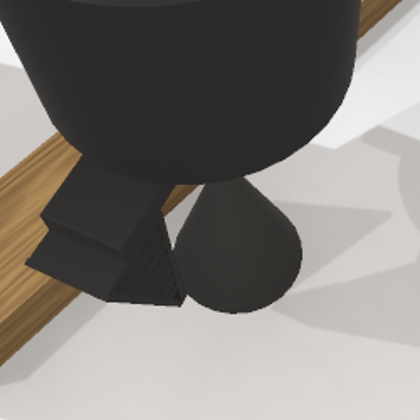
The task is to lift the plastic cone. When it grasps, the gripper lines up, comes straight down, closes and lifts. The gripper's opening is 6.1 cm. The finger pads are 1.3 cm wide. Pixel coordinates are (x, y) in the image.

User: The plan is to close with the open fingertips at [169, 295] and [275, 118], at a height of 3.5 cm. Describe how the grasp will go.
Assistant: It's held firmly, and lifts cleanly.
